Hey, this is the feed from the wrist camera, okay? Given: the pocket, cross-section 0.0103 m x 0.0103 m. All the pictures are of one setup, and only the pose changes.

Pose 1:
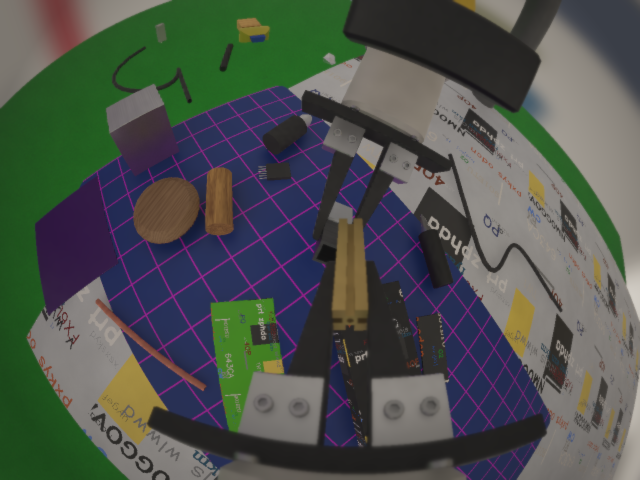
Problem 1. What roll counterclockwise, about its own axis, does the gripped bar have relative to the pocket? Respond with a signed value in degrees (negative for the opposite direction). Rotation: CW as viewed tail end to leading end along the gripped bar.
25.2

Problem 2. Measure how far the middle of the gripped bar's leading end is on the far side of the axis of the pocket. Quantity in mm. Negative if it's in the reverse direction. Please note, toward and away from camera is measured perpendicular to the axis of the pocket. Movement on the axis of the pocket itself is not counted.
-19.0

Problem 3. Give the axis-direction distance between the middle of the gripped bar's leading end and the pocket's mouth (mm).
3.3

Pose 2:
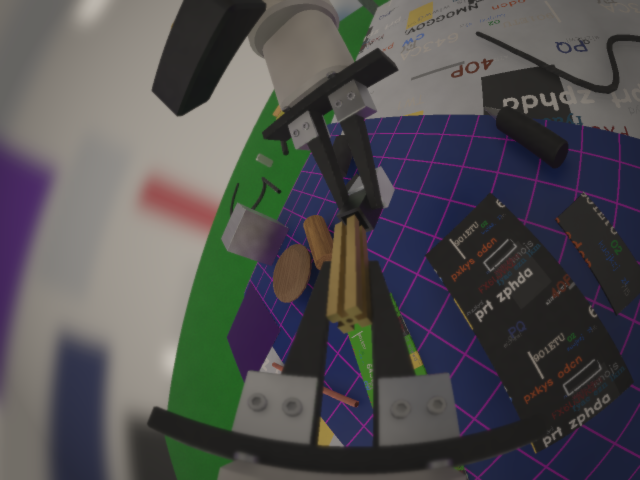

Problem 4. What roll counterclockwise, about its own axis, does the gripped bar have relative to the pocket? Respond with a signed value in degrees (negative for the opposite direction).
-1.4

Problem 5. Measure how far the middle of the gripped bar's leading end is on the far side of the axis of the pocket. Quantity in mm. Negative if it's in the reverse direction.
-2.6

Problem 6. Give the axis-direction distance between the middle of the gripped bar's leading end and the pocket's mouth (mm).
7.8
